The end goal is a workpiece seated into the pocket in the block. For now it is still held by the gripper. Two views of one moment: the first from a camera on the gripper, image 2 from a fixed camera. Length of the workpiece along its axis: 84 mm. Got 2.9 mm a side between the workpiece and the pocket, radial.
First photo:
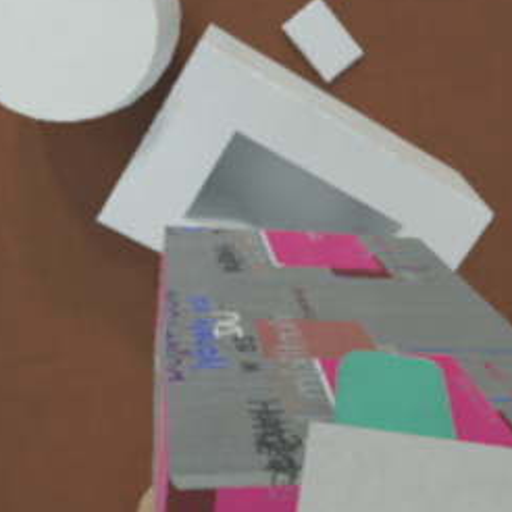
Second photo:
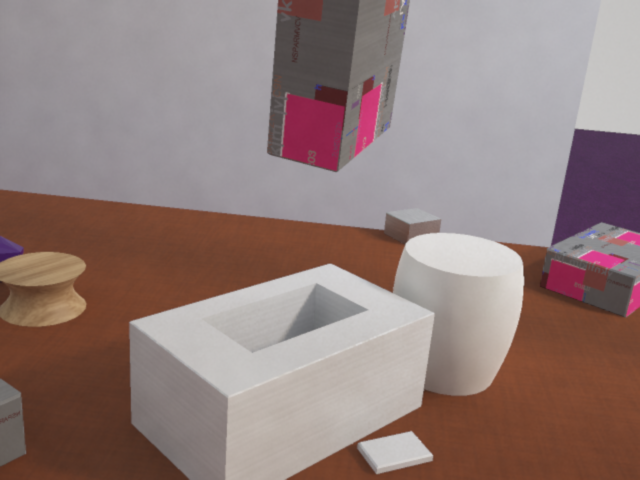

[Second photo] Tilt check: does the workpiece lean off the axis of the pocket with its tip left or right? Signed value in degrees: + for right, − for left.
-2
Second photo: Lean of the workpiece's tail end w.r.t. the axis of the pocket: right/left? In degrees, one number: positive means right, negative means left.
2
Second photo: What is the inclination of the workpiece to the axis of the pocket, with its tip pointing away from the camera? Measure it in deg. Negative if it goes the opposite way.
8
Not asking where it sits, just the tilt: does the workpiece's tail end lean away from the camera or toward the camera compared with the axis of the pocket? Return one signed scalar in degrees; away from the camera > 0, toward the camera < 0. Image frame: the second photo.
-8
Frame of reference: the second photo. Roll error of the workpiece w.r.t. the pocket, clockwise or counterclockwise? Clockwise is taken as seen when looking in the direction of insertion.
Counterclockwise
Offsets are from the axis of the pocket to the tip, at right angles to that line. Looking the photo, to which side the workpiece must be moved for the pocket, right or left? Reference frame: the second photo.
Left
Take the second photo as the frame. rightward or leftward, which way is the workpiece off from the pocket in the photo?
rightward
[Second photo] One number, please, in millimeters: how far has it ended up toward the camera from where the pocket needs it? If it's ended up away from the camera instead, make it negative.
-1.2 mm
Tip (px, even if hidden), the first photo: [290, 288]
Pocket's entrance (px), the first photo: [295, 222]
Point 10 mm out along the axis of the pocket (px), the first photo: [297, 234]
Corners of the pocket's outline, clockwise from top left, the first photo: [235, 129], [404, 225], [350, 306], [182, 218]
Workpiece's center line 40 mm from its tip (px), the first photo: [329, 379]
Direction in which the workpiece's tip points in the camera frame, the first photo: [-0.24, -0.22, 0.95]
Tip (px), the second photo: [332, 141]
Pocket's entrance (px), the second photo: [287, 314]
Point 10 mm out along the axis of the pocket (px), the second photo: [289, 290]
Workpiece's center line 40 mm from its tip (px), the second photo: [346, 27]
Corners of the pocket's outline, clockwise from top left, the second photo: [201, 318], [316, 283], [369, 309], [252, 352]
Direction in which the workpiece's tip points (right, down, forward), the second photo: [-0.10, 0.88, 0.47]
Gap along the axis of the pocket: 69.4 mm
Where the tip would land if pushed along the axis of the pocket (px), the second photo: [318, 314]
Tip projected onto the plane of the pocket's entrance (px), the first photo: [281, 187]
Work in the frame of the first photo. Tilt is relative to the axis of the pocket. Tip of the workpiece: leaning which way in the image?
Left
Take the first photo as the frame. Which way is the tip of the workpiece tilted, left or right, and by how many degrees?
Left, 7 degrees
